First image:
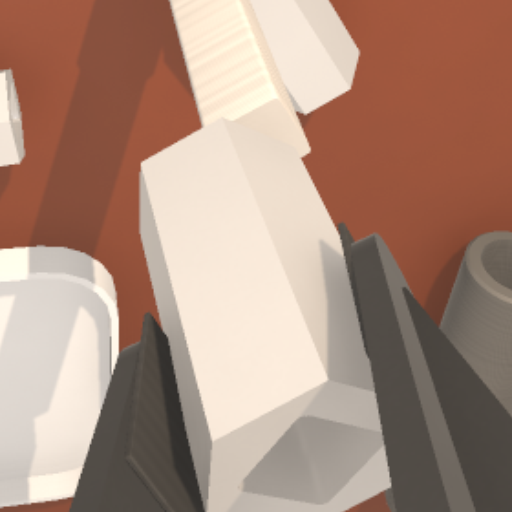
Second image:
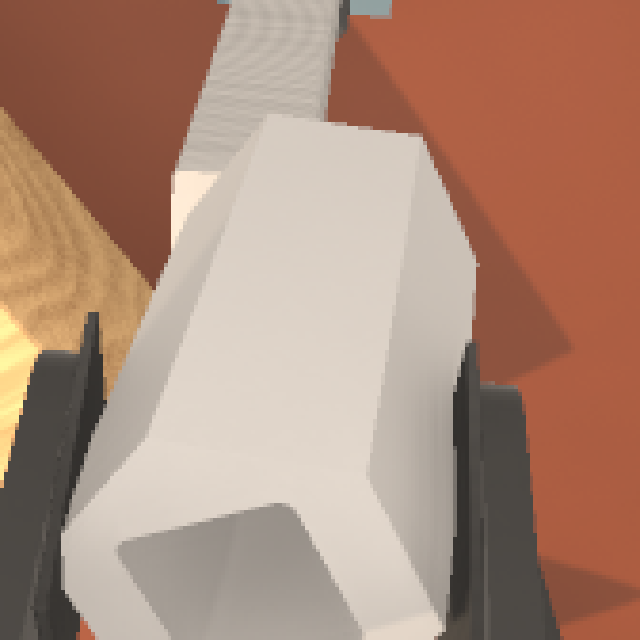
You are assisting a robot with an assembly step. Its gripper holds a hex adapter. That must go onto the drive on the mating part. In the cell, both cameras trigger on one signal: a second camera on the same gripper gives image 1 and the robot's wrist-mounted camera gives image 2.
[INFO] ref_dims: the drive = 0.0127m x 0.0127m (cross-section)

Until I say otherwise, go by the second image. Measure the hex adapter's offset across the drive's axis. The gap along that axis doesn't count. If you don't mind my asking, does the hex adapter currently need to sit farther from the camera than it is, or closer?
farther
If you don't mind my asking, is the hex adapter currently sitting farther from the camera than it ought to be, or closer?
closer
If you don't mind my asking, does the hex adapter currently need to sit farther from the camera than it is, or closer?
farther
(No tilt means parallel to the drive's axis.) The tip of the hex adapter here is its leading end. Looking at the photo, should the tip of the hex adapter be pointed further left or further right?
It should be pointed further left.
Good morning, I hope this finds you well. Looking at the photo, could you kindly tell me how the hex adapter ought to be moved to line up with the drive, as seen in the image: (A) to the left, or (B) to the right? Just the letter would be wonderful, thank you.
A
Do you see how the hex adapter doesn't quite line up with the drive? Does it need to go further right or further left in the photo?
It needs to go further left.
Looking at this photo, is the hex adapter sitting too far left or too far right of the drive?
It's sitting too far right.
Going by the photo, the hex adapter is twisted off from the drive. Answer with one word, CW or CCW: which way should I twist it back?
CW
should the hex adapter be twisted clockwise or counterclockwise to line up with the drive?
clockwise
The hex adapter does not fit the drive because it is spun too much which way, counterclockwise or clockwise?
counterclockwise
